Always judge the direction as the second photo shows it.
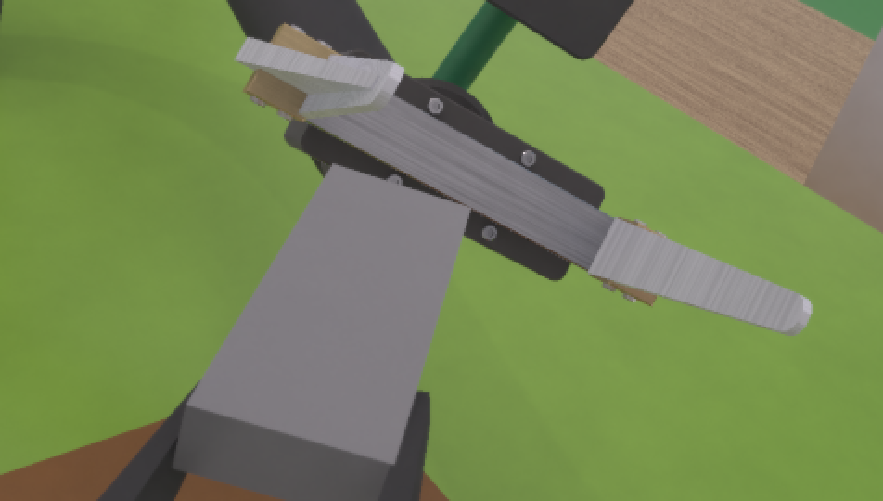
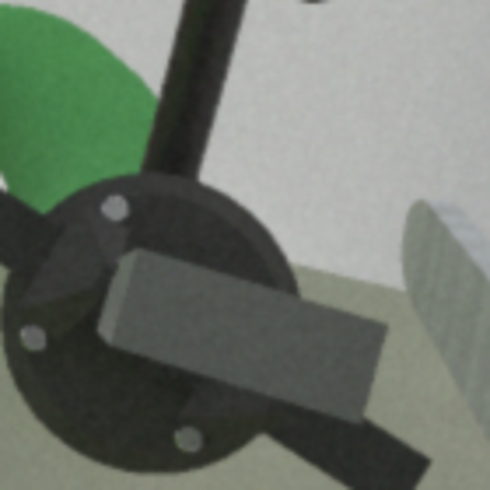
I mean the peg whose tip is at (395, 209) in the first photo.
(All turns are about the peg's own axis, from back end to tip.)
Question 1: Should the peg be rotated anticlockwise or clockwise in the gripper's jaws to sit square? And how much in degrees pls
16° clockwise
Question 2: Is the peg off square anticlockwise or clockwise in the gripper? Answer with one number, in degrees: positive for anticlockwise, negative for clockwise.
16
